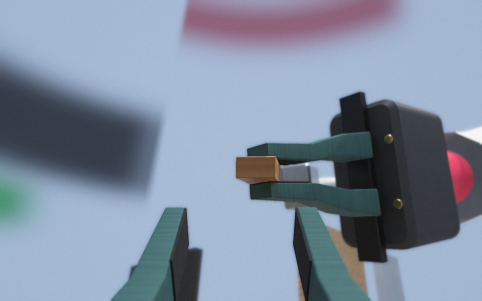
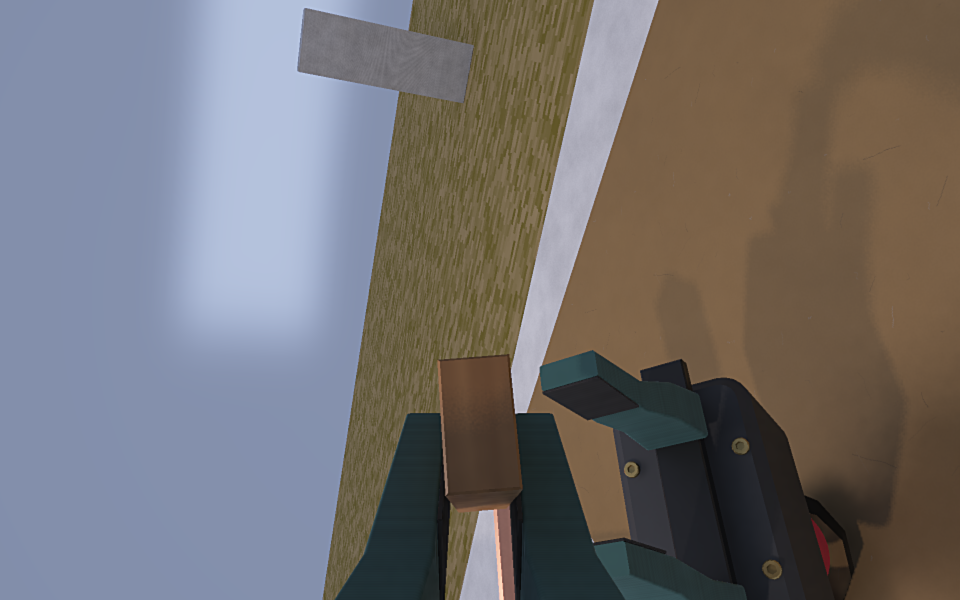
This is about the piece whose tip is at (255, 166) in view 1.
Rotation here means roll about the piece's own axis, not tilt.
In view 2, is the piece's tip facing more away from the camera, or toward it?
Away
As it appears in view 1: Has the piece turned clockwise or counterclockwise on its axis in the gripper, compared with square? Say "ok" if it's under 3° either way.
Clockwise
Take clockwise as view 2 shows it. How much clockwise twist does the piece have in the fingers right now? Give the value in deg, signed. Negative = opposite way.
-4.6
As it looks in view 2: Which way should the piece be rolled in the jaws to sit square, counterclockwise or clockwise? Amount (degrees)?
Clockwise, 4.6°
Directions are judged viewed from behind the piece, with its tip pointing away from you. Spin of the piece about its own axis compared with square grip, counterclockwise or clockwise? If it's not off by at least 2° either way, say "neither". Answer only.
Counterclockwise
